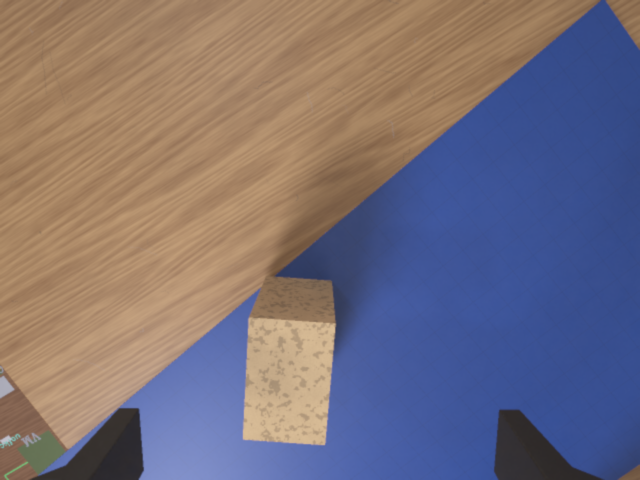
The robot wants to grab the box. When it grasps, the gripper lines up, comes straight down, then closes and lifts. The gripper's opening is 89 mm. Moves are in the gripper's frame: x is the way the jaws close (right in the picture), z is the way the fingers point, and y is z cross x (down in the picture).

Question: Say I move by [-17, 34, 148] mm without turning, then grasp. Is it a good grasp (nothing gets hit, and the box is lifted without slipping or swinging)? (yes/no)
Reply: yes

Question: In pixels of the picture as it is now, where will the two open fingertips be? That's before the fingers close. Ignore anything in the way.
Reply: [211, 336] and [368, 337]

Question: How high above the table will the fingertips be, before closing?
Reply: 61 mm
